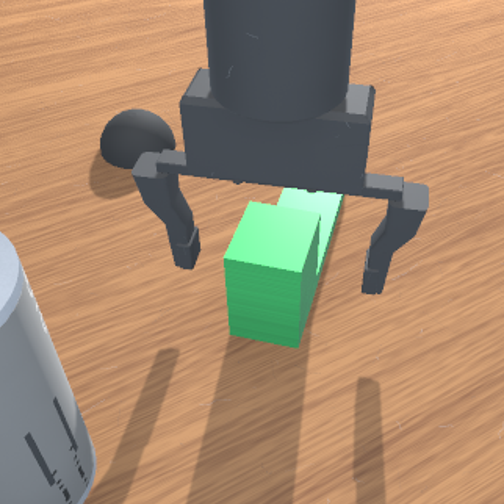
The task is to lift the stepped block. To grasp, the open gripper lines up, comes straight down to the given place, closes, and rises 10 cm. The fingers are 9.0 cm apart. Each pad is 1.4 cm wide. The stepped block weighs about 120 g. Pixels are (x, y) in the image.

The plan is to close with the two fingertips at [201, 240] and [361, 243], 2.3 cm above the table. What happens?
A finger catches its edge, and pushes it aside.
